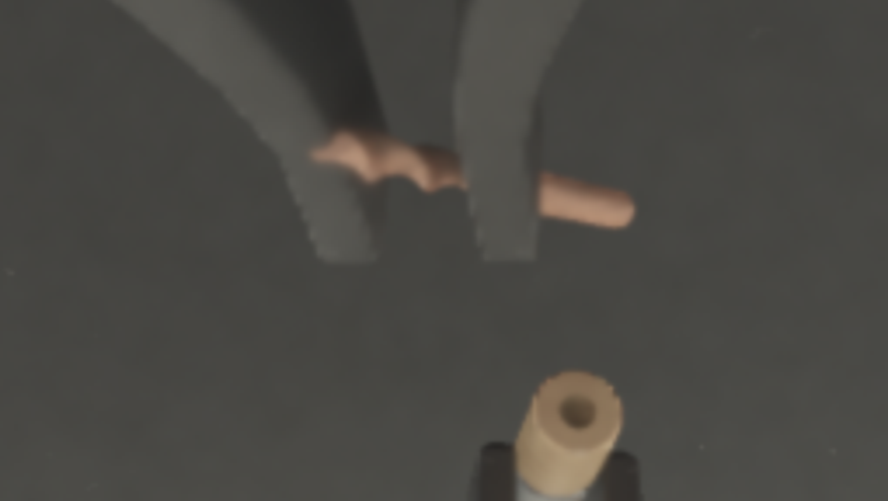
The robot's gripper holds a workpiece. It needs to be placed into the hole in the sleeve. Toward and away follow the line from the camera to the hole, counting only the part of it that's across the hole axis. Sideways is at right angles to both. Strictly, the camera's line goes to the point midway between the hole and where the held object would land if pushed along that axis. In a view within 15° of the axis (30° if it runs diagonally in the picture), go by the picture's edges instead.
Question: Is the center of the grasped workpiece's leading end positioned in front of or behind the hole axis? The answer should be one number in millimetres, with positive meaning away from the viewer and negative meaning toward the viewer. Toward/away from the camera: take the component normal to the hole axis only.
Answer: 9.0

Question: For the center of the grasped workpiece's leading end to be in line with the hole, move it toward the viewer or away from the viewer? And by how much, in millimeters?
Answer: toward, 9.0 mm

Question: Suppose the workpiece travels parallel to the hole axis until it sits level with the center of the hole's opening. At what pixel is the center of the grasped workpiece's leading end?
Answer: (569, 327)

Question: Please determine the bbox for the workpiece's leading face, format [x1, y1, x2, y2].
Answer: [600, 191, 634, 227]

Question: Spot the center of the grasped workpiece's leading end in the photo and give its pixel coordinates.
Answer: (617, 209)

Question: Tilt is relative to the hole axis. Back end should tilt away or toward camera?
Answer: away

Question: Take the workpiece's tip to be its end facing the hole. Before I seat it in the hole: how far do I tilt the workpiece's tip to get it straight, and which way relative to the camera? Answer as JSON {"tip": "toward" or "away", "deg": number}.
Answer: {"tip": "toward", "deg": 35}

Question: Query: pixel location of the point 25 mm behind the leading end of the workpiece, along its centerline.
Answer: (508, 185)

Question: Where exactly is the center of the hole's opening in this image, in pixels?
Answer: (577, 411)

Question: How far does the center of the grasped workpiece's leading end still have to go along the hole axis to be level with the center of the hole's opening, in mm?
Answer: 28.2 mm

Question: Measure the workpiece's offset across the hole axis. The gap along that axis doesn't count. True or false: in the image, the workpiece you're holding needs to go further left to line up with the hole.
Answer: False

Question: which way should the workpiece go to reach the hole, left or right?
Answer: right

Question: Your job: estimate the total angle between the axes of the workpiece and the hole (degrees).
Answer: 40°
